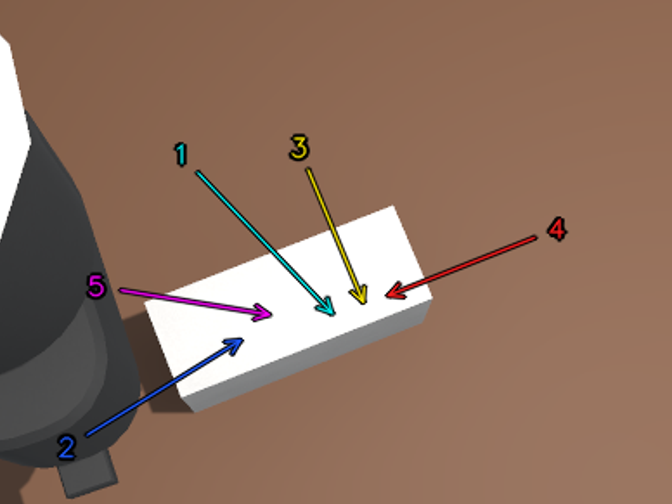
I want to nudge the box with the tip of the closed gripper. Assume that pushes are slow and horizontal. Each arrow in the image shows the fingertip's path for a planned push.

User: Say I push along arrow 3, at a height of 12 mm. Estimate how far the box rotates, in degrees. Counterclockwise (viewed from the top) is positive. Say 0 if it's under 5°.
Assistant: -32
